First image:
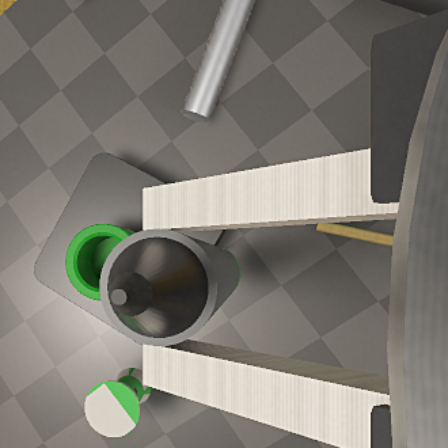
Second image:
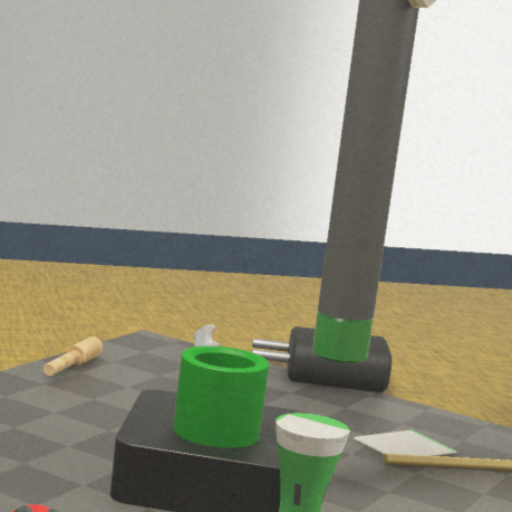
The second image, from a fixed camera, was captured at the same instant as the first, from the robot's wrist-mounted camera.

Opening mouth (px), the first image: (101, 262)
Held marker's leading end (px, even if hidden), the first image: (213, 273)
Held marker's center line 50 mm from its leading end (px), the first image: (200, 276)
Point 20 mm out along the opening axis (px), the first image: (88, 262)
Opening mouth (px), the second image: (225, 357)
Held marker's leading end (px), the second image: (339, 355)
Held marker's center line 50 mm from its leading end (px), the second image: (360, 208)
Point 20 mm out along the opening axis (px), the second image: (232, 299)
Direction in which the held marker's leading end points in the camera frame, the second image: [-0.07, 0.95, 0.30]
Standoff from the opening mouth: 1.5 mm
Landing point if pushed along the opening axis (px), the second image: (338, 360)
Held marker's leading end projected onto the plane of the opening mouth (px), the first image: (213, 272)
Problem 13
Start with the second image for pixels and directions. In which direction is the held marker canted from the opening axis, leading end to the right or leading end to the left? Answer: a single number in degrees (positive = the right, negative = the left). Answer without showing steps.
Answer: 1
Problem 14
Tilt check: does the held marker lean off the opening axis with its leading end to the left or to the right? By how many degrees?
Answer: Right, 1 deg
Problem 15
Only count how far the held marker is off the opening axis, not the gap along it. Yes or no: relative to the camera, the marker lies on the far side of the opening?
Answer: Yes
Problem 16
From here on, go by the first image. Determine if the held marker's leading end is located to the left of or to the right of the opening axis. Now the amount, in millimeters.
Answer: Right, 40.6 mm
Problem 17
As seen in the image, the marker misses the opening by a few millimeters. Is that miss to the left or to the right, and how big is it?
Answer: To the right, 40.6 mm
